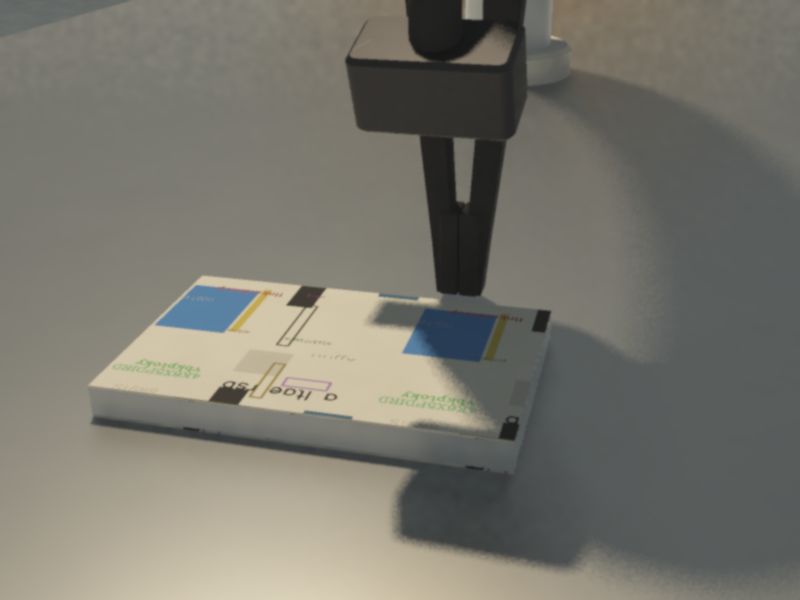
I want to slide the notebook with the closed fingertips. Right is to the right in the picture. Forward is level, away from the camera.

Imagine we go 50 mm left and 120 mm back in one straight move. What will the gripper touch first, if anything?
The notebook
